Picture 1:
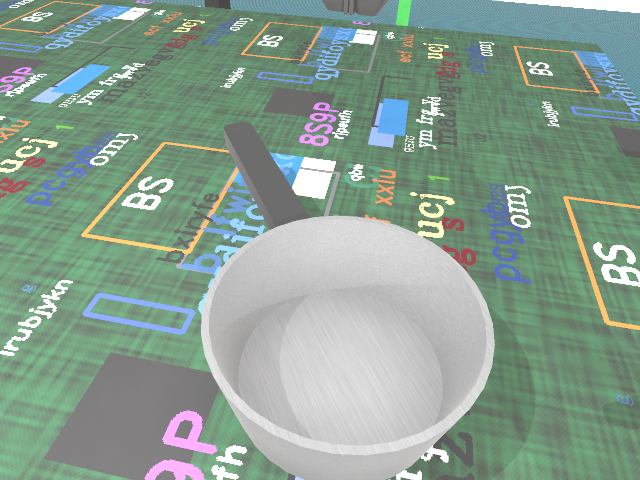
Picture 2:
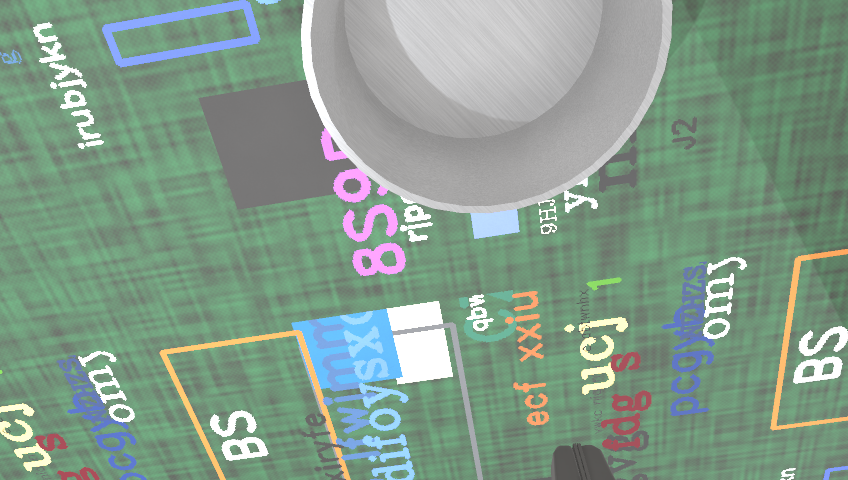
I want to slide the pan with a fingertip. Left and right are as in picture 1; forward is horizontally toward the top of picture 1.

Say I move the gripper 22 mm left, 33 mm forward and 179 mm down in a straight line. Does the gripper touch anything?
No.
